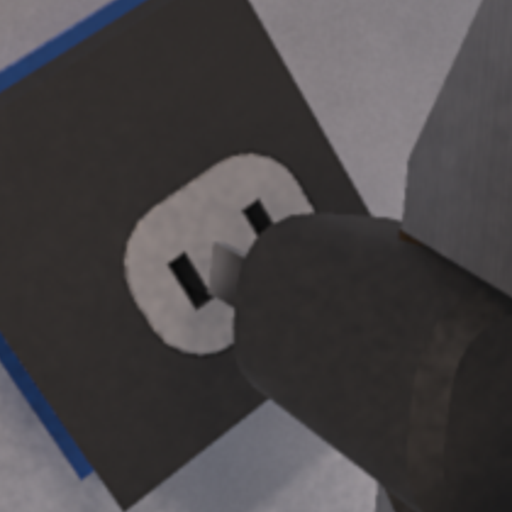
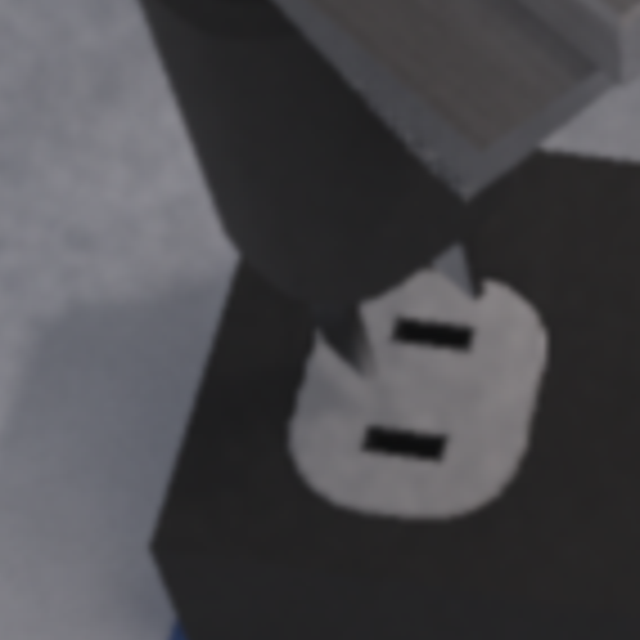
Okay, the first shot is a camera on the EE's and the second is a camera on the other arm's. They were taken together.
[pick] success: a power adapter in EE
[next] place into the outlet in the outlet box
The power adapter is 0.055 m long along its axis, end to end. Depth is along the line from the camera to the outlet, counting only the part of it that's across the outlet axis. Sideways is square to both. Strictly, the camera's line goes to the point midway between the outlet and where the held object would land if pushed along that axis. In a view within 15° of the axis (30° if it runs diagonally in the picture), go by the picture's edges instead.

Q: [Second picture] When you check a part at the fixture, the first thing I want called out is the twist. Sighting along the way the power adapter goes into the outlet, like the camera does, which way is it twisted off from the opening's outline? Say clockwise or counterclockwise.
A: clockwise

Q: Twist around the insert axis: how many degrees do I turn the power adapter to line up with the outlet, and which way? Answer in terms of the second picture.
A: 38°, counterclockwise

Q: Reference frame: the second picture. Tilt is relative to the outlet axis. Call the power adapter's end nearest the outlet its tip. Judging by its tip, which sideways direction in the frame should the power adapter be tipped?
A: Left
